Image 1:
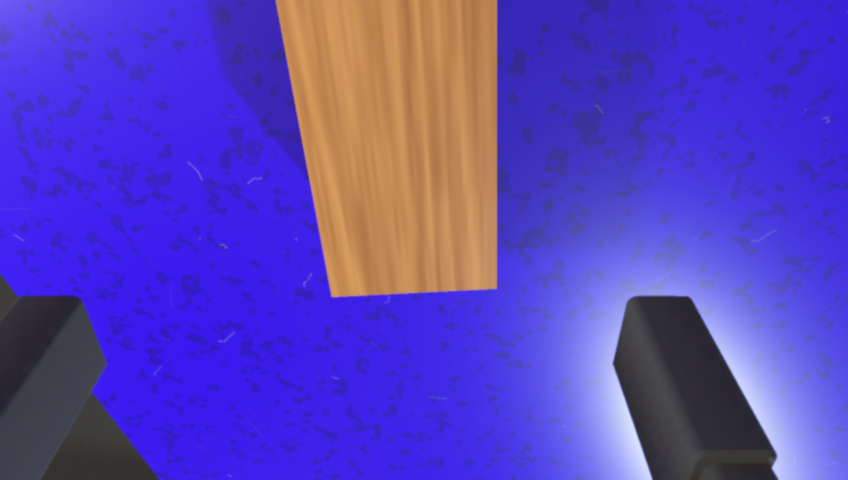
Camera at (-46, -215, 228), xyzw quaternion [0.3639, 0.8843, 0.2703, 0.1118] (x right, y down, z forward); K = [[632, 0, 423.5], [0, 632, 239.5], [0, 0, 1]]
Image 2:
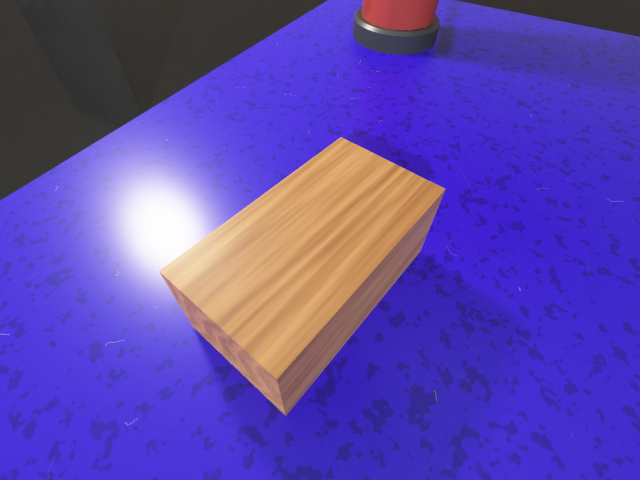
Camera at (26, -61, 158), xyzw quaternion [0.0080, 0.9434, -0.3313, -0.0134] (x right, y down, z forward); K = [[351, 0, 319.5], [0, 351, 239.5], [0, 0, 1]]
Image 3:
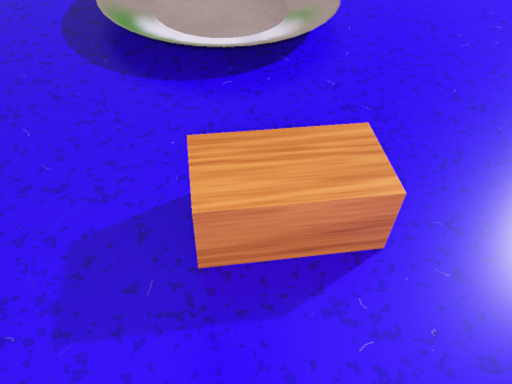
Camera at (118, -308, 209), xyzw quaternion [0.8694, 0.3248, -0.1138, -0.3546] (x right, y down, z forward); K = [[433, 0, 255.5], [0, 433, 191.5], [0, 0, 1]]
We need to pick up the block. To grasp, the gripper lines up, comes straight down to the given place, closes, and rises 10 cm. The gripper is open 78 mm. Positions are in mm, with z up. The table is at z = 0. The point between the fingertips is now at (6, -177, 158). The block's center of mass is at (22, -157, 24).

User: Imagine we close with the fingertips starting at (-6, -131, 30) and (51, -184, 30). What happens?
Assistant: It's held firmly, and lifts cleanly.
